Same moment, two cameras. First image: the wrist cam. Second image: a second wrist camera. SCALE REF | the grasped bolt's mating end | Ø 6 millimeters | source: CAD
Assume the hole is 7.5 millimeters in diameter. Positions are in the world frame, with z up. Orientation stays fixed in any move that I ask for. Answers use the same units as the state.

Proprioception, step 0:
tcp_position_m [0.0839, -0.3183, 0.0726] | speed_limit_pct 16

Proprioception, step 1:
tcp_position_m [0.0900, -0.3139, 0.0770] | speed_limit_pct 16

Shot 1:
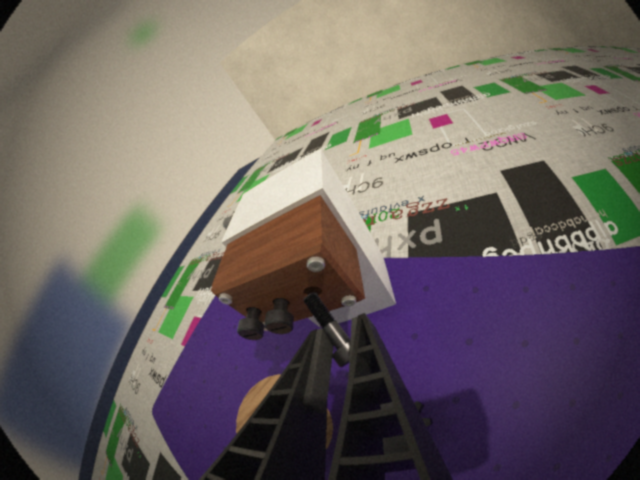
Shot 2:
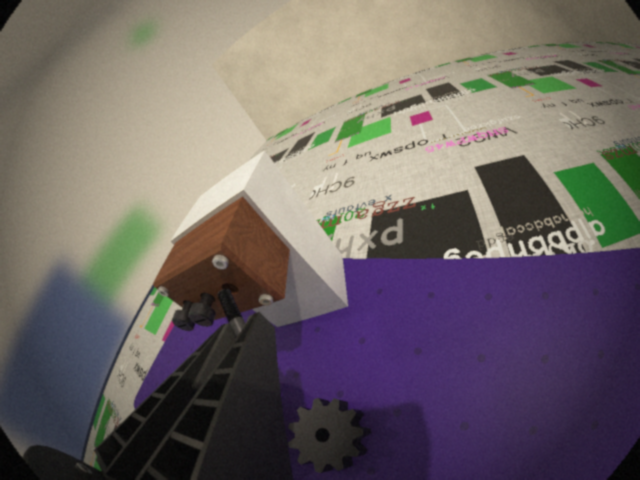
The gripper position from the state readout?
[0.0900, -0.3139, 0.0770]
